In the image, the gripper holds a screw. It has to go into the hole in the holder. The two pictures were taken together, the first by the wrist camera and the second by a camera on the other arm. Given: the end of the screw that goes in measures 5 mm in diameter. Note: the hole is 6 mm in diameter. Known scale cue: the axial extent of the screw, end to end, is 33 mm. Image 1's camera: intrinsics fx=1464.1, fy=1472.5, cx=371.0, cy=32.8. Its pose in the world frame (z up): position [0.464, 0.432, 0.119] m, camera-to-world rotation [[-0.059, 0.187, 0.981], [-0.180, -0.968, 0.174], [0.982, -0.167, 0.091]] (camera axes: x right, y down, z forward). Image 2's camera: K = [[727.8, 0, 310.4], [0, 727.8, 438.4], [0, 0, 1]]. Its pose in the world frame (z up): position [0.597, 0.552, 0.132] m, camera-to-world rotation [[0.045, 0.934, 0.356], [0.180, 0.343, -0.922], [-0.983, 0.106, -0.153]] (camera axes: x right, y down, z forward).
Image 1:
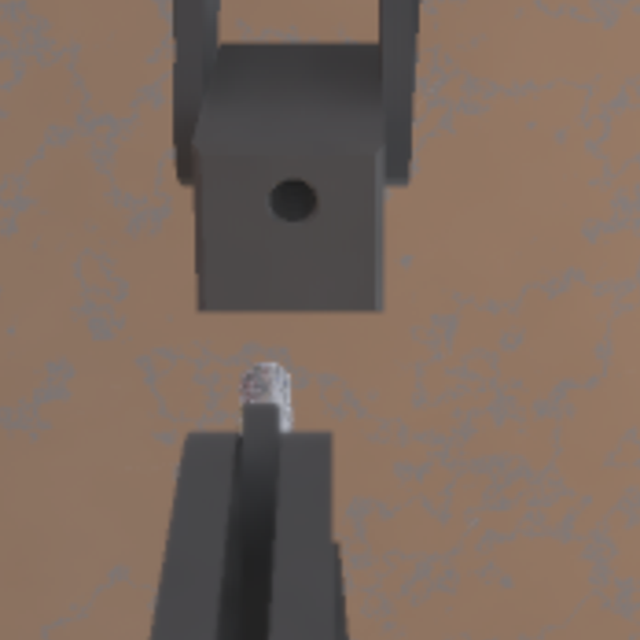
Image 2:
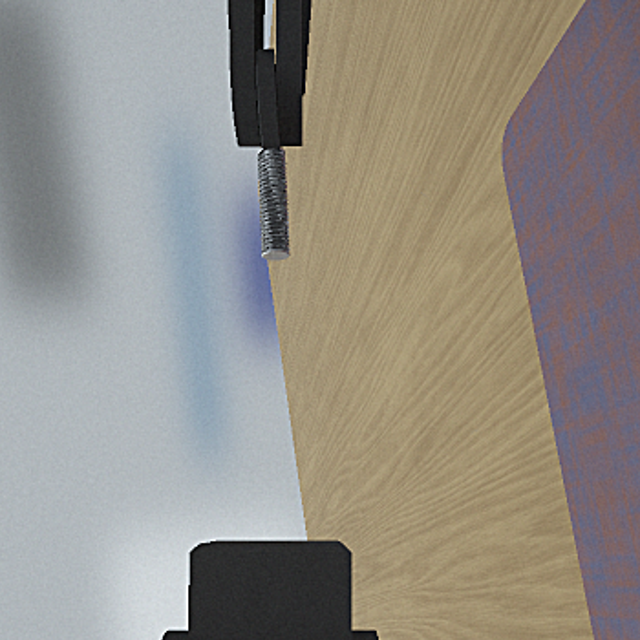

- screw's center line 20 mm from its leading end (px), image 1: [263, 499]
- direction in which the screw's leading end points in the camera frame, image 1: [-0.06, -0.26, 0.96]
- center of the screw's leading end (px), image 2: [275, 256]
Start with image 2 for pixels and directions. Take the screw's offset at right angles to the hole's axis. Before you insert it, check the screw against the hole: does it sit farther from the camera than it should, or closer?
Closer
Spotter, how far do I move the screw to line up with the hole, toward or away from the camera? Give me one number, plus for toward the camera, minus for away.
-1.7 mm
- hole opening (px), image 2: [270, 542]
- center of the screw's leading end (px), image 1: [265, 383]
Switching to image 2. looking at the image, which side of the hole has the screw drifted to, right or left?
right
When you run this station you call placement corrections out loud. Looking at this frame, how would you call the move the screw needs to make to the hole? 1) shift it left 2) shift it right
1
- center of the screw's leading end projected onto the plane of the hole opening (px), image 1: [286, 190]
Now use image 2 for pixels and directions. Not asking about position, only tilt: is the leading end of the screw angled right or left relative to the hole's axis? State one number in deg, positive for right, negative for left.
3
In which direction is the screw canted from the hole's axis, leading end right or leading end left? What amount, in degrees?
3° right
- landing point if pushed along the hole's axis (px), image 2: [274, 542]
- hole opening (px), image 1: [292, 202]
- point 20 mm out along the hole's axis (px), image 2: [270, 422]
